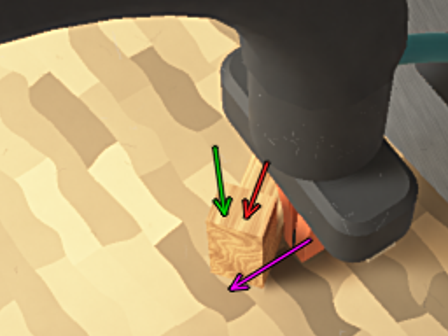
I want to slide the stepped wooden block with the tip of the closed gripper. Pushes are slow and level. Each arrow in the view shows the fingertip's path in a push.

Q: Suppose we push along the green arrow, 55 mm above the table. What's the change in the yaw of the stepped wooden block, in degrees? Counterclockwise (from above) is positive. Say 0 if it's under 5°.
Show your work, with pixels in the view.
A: The push goes from [215, 147] to [224, 213].
In the view, it goes mostly down.
The center of mass is at [252, 220]. Projected to the push's height, it's at [251, 197].
The push's line passes left of the center of mass.
Pushing down, left of the center of mass, turns it counterclockwise.
Answer: 31
